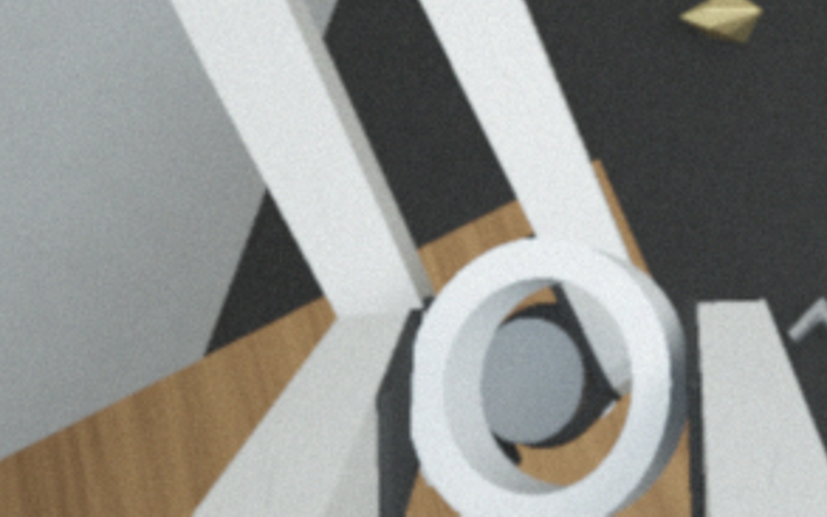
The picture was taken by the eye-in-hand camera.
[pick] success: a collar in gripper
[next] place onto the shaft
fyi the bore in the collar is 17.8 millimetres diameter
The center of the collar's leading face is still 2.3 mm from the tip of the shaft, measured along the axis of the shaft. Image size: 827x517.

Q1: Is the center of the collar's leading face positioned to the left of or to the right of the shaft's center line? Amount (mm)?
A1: 4 mm right

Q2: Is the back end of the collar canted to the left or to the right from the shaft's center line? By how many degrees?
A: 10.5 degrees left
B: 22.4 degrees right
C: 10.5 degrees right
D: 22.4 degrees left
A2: A

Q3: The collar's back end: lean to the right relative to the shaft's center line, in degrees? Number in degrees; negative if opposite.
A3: -10.5

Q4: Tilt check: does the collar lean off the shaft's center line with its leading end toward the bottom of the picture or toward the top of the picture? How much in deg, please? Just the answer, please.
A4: 0.7 degrees down

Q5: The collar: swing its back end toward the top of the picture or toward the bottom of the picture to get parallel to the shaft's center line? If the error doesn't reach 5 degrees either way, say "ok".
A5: ok
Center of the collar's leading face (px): (568, 381)
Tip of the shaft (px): (526, 379)
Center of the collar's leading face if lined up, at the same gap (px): (524, 380)
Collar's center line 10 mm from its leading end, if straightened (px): (561, 384)
